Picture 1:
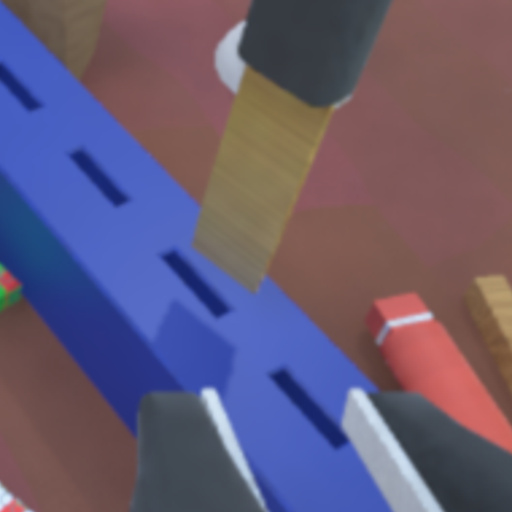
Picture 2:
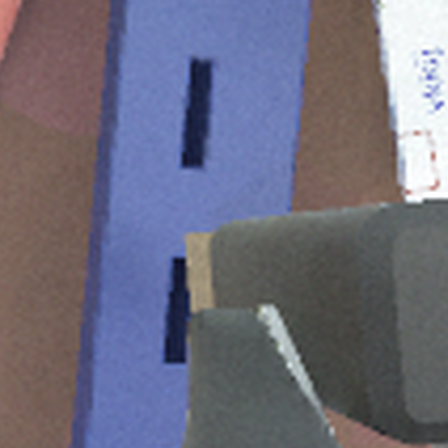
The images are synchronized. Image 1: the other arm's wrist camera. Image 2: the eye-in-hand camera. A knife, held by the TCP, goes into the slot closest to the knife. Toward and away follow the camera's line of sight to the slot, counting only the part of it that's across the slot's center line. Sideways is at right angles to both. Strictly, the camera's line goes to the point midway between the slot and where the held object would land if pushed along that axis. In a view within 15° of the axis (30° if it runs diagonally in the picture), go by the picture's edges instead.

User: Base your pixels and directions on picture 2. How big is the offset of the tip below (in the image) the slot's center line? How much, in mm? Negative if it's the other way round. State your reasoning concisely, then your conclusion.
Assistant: Tip at (190, 281), slot at (179, 311)
Gap along the axis ≈ 8.6 mm
Pushed straight in, it lands at (182, 280)
Its miss has a component of 30.7 px toward the top of the picture
Scale that way ≈ 5.9 px/mm
Offset = 30.7 / 5.9 = 5.2 mm
Answer: -5.2
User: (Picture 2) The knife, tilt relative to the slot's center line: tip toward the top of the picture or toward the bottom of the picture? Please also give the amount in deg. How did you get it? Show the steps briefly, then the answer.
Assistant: Tip at (190, 281)
50 mm back along its center line: (262, 293)
If it were straight, that would be at (262, 293)
The difference has a component of 0.0 px toward the bottom of the picture
At about 8.32 px/mm, that's 0.0 / 8.32 = 0.0 mm
Its rear end leans asin(0.0 / 50) = 0° that way
Answer: 0°
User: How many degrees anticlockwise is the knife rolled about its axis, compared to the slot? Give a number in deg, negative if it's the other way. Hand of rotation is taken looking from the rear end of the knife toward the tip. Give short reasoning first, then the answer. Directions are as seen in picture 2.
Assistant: Across its tip, its midline runs from (186, 234) to (195, 329)
Matched to the slot, that would run from (195, 234) to (186, 329)
So it's rolled about 11° anticlockwise
Answer: 11
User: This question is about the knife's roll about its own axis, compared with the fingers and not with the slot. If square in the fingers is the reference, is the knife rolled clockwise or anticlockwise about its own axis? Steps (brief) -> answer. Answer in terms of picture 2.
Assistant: Across its tip, its midline runs from (186, 234) to (195, 329)
Square in the fingers, that would run from (191, 234) to (190, 329)
So it's rolled about 6° anticlockwise
Answer: Anticlockwise
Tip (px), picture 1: (223, 269)
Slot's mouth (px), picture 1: (195, 281)
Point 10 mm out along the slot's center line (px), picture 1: (207, 246)
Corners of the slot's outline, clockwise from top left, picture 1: (160, 254), (175, 248), (231, 309), (216, 316)
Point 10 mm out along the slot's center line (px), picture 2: (189, 314)
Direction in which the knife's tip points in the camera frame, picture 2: [0.03, -0.04, 1.00]
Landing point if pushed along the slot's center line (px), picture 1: (212, 299)
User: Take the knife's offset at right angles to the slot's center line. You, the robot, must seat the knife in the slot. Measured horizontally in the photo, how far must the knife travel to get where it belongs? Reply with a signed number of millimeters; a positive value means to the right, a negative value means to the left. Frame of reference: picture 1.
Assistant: -4.1 mm
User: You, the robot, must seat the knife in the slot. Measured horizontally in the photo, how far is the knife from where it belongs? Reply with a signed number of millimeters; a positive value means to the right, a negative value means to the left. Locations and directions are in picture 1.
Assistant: +4.1 mm
